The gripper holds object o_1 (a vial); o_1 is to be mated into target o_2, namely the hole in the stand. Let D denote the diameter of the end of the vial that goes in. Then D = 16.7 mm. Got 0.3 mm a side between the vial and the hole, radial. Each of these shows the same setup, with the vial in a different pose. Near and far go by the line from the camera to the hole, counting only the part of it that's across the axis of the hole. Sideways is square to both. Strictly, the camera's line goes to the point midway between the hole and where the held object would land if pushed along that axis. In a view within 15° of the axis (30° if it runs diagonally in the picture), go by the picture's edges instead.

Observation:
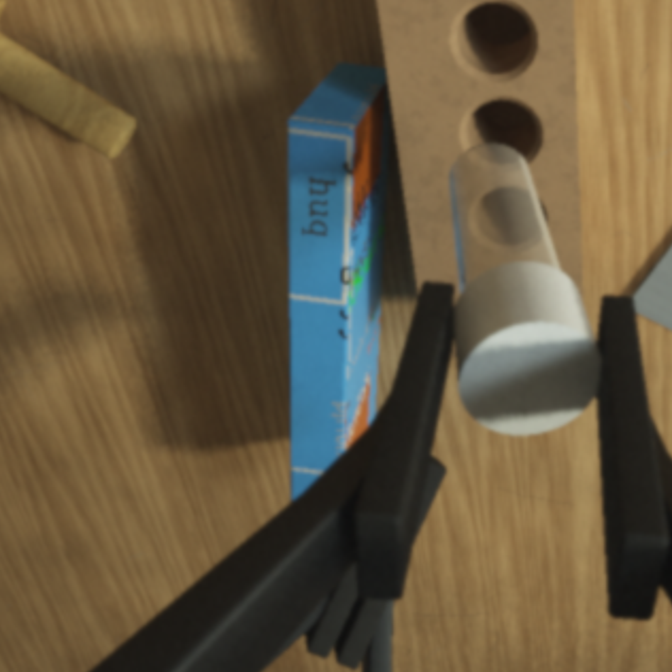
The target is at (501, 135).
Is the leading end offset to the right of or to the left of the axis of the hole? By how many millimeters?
Left, 1.0 mm
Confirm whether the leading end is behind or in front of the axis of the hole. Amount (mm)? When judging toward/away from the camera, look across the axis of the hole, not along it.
In front, 2.0 mm
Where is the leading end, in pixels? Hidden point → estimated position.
(488, 177)
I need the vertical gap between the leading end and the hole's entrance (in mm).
26.8 mm

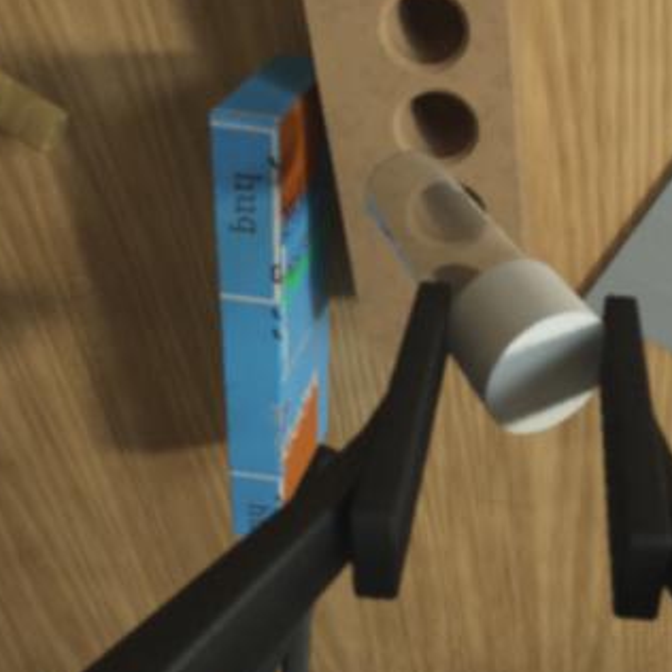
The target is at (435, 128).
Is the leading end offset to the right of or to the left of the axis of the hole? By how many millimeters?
Left, 1.7 mm
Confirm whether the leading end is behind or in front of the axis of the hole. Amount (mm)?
Behind, 2.2 mm
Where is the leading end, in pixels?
(403, 187)
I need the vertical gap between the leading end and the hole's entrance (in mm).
26.8 mm

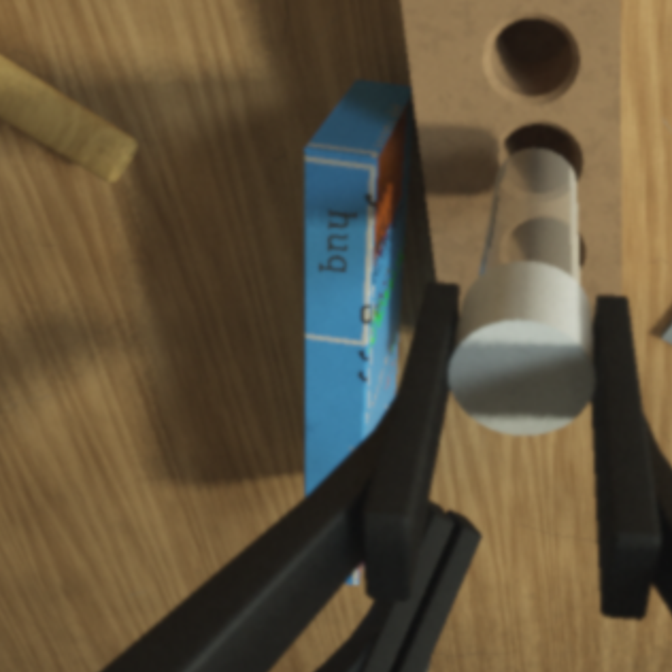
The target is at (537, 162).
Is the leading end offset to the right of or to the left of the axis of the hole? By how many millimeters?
0.0 mm
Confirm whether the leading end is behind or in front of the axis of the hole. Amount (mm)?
0.0 mm
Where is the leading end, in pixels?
(535, 182)
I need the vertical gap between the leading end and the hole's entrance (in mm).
9.8 mm

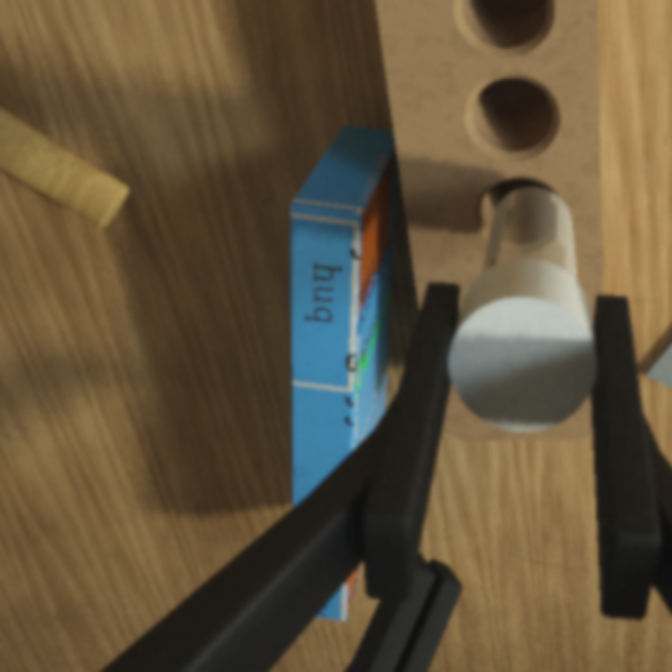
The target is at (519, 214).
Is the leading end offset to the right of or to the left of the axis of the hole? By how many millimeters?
Right, 3.0 mm
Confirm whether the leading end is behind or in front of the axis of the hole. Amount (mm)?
In front, 3.2 mm
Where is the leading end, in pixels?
(532, 223)
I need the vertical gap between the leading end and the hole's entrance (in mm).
8.6 mm

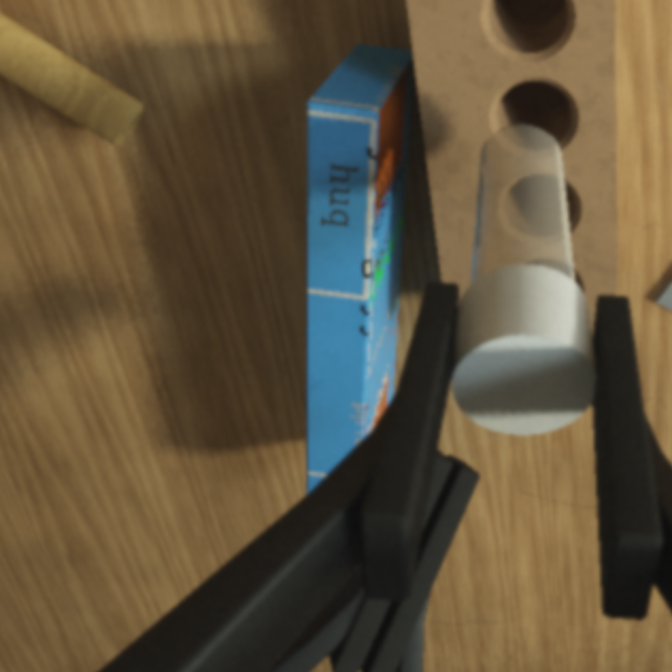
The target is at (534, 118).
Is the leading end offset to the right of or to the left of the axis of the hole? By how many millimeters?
Left, 2.0 mm
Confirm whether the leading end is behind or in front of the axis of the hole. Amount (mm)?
Behind, 1.4 mm
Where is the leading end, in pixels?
(520, 157)
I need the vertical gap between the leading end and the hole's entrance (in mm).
17.9 mm

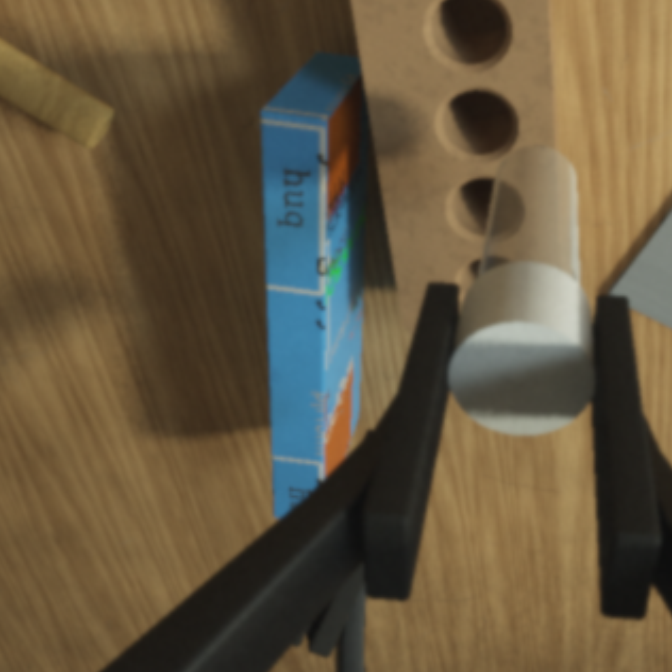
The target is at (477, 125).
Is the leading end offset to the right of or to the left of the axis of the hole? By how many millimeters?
Right, 14.8 mm
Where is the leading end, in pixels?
(536, 179)
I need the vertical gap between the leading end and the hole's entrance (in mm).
25.7 mm
